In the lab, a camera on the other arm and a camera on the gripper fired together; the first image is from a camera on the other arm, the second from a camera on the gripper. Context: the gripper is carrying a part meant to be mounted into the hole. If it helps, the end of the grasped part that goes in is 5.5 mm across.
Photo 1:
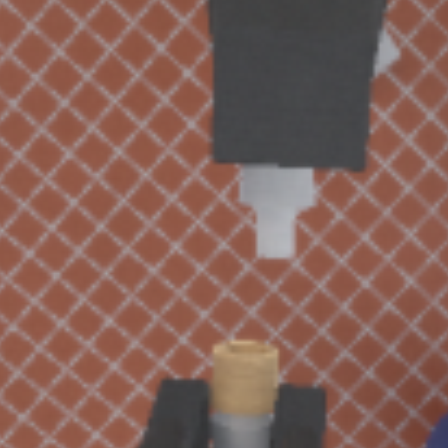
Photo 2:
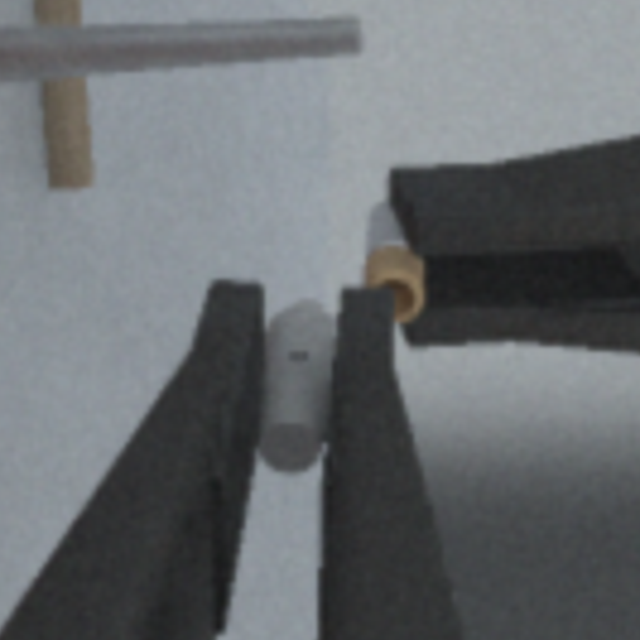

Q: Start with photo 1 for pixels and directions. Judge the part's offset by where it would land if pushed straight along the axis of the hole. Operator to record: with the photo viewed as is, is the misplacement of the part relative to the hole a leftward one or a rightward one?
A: Rightward

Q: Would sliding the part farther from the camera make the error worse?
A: Yes

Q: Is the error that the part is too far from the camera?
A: Yes

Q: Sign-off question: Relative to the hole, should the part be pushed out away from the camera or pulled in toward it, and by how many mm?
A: In toward the camera, 11.7 mm
